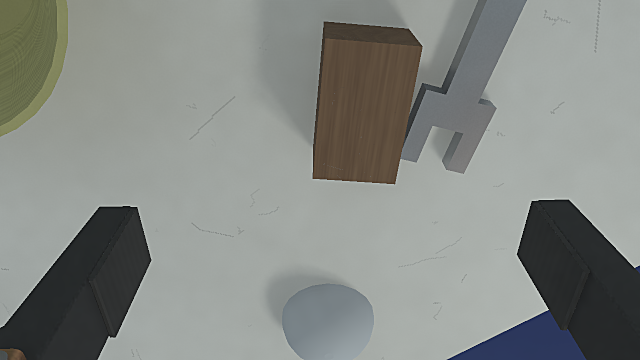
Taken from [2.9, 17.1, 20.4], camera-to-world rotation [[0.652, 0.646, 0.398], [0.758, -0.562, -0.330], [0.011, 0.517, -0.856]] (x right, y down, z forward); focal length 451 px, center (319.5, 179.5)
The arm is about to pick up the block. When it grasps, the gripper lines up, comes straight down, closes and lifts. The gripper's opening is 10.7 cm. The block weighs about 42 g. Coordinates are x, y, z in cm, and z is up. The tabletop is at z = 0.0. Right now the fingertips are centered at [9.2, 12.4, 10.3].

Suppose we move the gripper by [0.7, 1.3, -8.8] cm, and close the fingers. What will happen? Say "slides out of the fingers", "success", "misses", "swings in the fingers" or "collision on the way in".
success

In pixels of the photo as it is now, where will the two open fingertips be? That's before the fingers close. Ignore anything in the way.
[239, 105] and [479, 101]
